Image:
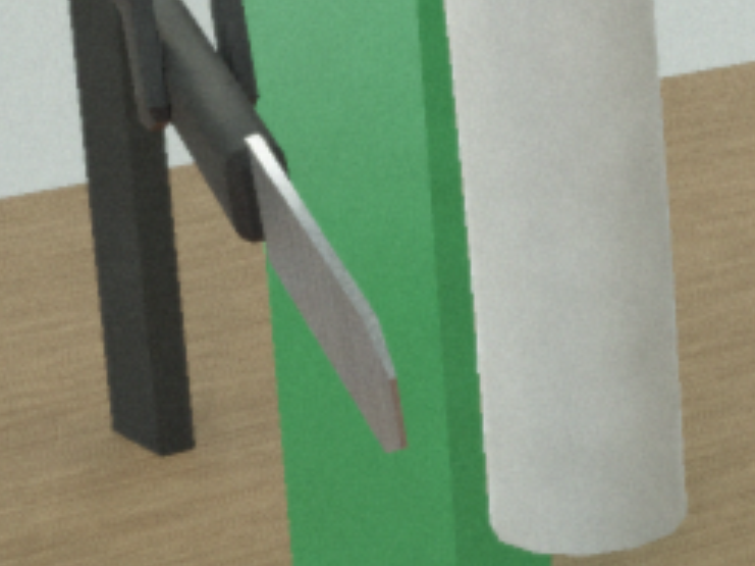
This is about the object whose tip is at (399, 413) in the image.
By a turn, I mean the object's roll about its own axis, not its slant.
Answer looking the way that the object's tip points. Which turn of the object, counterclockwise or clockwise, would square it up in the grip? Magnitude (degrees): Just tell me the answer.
7° counterclockwise
